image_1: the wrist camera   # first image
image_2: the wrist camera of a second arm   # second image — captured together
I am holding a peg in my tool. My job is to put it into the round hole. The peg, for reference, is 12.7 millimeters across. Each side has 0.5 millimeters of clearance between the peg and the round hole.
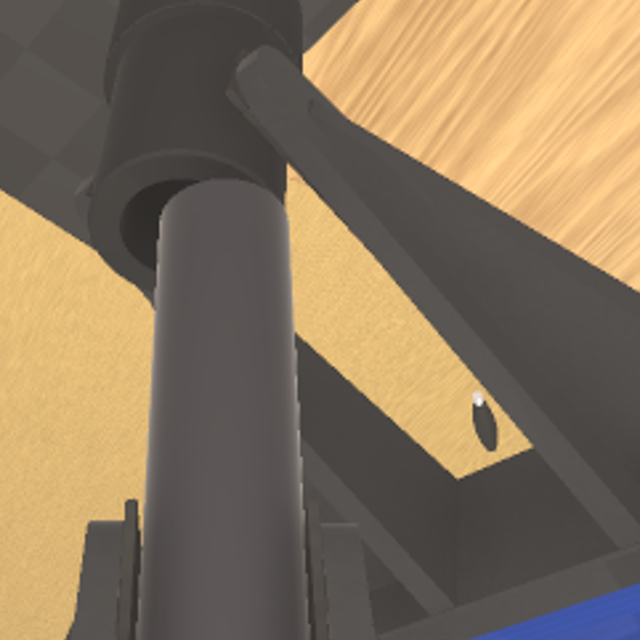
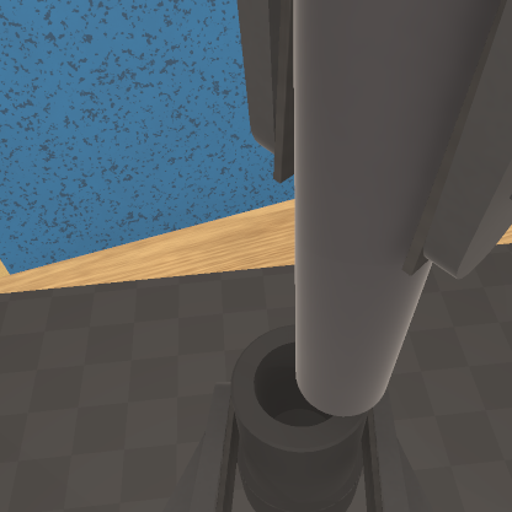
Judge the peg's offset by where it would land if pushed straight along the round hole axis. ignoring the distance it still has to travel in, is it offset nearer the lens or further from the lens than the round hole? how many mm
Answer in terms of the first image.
nearer the lens, 4 mm

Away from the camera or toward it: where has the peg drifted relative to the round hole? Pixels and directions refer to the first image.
Toward it

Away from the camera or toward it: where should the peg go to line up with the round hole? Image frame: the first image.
Away from it

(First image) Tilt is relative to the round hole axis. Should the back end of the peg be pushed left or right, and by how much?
Left, 3°

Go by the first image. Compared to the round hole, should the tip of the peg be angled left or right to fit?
Right.

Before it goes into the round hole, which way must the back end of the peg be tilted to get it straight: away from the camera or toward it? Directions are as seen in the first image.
The back end must be tilted 3° toward the camera.

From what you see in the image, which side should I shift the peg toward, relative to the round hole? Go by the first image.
The left

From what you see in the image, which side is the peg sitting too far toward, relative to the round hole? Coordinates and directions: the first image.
The right

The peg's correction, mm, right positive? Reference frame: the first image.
-4 mm
